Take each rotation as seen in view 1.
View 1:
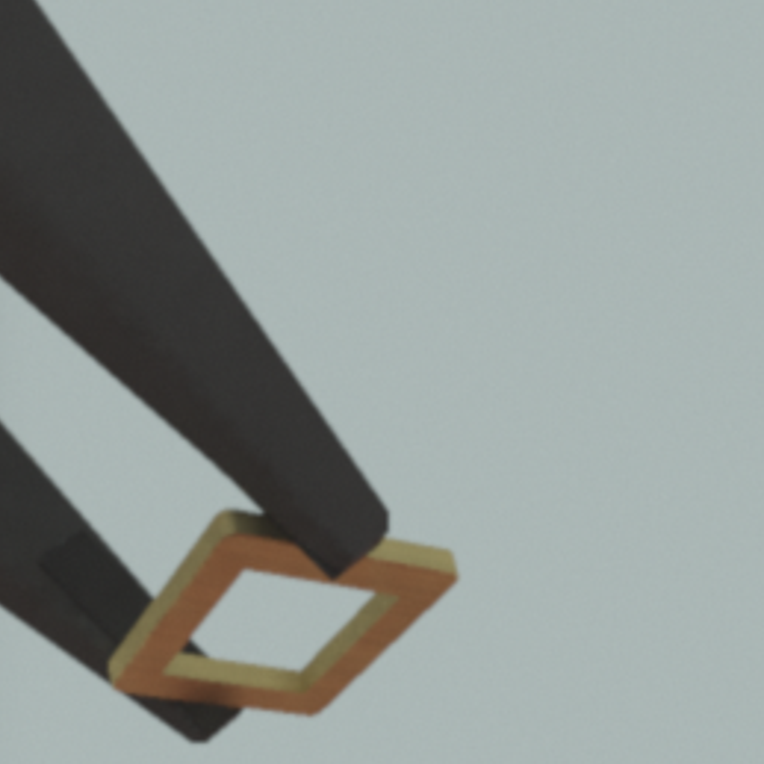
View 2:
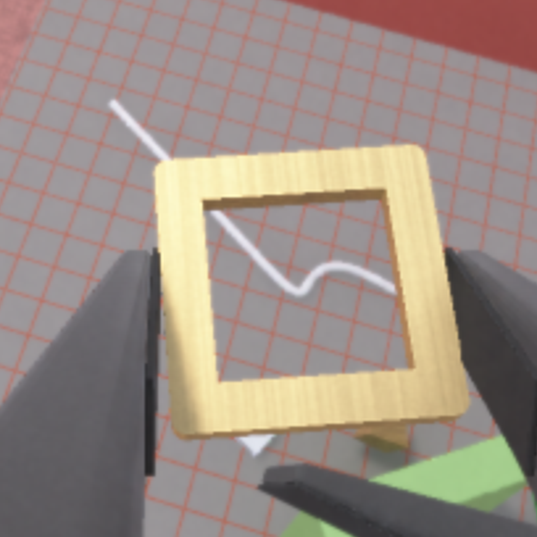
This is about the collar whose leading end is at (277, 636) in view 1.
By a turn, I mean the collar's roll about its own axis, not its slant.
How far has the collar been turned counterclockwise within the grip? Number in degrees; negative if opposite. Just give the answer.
-4
